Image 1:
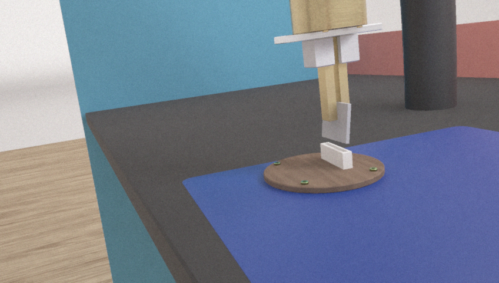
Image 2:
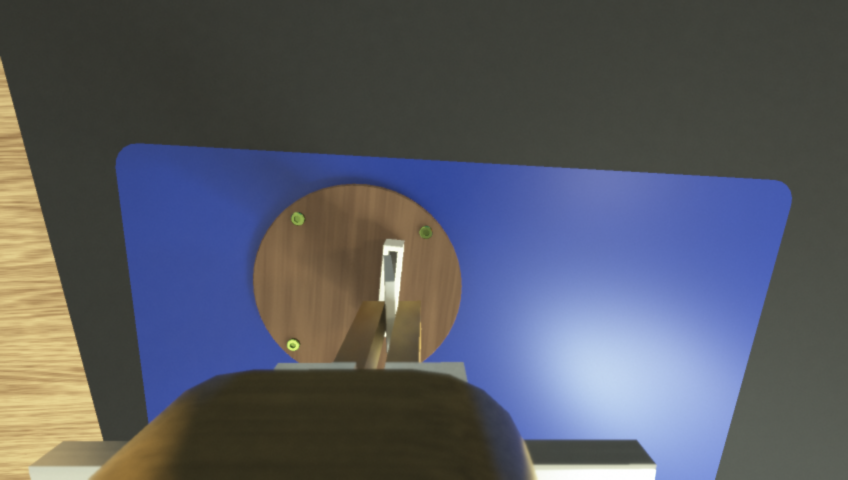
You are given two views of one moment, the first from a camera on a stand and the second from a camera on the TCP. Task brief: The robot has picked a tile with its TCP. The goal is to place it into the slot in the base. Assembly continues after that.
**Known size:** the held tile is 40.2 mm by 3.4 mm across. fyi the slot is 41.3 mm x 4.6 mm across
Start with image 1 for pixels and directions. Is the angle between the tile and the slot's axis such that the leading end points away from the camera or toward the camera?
toward

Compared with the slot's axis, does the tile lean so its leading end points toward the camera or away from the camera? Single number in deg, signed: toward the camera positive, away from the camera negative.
3

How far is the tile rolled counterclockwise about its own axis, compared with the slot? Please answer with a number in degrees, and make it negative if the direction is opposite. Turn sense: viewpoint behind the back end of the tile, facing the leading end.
7

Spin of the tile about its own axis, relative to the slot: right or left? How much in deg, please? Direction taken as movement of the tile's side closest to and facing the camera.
7° right

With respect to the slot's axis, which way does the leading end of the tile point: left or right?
left

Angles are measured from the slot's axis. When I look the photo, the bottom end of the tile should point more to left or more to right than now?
right
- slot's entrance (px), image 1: (335, 147)
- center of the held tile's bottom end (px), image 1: (334, 139)
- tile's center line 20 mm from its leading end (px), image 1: (335, 118)
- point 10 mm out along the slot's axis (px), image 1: (334, 136)
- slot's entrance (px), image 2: (388, 292)
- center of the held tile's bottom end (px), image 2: (388, 297)
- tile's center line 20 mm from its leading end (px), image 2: (389, 316)
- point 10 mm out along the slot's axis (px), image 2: (387, 300)
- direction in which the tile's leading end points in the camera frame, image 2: [-0.14, -0.21, 0.97]
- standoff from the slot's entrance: 7 mm
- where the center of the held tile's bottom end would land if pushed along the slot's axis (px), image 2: (389, 292)
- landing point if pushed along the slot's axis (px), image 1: (335, 147)
